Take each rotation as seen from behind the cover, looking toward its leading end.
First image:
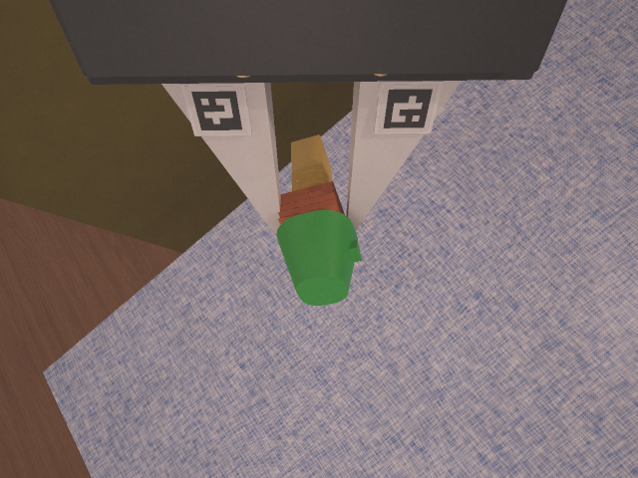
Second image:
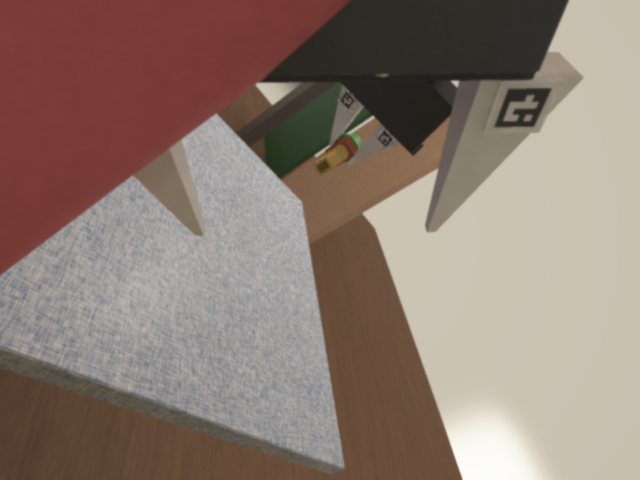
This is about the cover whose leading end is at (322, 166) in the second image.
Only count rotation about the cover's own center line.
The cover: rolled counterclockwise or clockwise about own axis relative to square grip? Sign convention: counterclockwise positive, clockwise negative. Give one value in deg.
16.0
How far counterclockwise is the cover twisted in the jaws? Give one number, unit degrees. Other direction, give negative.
16.0
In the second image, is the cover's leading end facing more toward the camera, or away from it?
Toward
